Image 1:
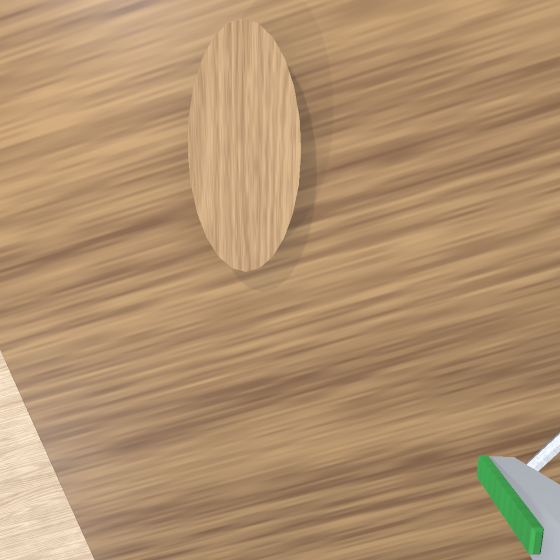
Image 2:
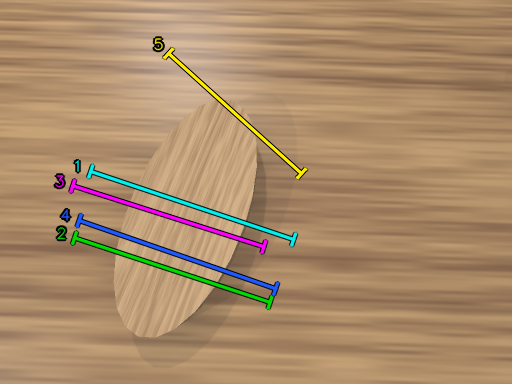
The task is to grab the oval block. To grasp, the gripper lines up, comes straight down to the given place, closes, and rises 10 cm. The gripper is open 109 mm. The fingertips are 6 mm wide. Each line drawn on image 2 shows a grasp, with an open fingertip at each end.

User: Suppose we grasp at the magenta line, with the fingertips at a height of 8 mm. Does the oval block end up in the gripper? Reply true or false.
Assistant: true
